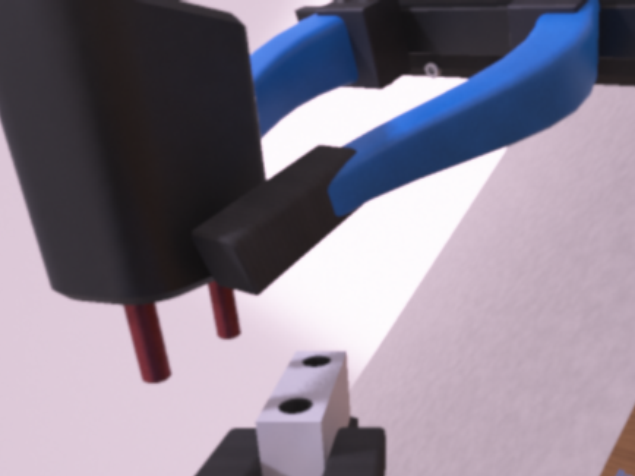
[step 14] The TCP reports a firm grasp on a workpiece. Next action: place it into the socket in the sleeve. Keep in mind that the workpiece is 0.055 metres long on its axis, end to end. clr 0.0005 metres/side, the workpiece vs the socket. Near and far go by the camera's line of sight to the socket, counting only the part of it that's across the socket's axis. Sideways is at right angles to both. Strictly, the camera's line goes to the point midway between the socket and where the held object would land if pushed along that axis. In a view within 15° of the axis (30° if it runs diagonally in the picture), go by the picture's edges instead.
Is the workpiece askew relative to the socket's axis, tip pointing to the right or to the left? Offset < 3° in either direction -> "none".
none
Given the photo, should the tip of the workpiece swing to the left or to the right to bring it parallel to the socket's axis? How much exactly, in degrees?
2° left
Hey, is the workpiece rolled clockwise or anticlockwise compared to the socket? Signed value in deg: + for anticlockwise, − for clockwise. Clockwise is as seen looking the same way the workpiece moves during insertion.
-17
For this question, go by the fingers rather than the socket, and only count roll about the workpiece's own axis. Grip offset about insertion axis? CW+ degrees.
-15°
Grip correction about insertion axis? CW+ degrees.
+15°
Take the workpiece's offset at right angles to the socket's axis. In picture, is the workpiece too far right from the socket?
No
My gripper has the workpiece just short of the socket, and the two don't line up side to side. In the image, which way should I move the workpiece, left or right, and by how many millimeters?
Right, 18.6 mm
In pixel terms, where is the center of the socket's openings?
[307, 381]
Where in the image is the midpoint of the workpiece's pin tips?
[196, 356]
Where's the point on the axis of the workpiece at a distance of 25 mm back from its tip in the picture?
[167, 215]
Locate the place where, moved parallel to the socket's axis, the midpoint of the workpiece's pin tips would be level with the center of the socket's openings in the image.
[203, 394]
